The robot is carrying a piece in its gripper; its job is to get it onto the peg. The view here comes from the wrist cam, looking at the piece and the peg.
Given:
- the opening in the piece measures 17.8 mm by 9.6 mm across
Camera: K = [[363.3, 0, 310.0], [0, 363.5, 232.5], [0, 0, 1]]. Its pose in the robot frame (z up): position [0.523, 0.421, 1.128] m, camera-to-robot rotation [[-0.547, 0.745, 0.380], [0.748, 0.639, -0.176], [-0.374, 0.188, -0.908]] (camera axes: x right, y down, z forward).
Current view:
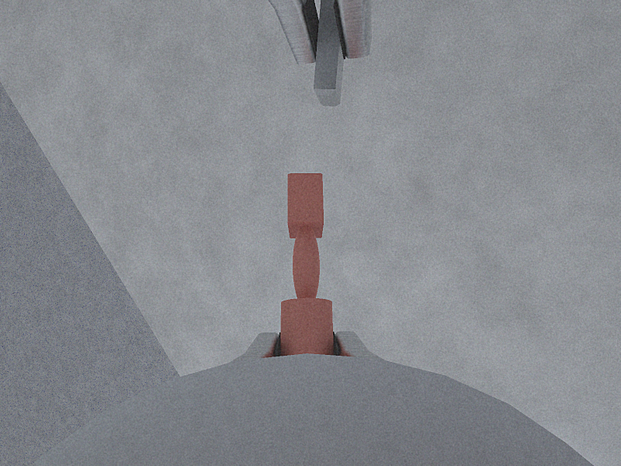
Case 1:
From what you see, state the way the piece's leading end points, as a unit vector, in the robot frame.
[-0.59, -0.67, -0.45]
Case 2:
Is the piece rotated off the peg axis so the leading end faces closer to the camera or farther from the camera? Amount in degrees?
Farther, 20 degrees
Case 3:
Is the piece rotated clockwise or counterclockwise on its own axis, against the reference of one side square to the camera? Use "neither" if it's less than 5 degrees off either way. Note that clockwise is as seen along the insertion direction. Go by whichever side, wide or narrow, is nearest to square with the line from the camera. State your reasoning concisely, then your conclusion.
Across its leading end, its midline runs from [288, 184] to [321, 184]
Square to the camera, that would run from [288, 184] to [321, 184]
So it's rolled about 0°
Answer: neither
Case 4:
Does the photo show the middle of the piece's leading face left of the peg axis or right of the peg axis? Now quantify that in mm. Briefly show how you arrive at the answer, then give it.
Leading end at [305, 184], peg at [327, 100]
Gap along the axis ≈ 31.9 mm
Pushed straight on, it lands at [311, 111]
Its miss has a component of 14.9 px left
Scale that way ≈ 2.41 px/mm
Offset = 14.9 / 2.41 = 6.2 mm
Answer: Left, 6.2 mm
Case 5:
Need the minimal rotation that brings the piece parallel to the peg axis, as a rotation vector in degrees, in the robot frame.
[-8, 15, -12]
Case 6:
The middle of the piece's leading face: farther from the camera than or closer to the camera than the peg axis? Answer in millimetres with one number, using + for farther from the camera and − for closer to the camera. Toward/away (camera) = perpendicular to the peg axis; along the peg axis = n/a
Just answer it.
16.1
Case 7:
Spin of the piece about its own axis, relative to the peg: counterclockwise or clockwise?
Clockwise
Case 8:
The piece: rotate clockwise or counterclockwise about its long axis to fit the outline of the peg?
Counterclockwise
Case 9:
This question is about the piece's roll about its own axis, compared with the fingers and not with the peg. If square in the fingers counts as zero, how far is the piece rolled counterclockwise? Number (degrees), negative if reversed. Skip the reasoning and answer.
0
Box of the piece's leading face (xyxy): [287, 172, 322, 195]
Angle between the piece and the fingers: 72 degrees
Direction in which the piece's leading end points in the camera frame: [-0.01, -0.95, 0.30]
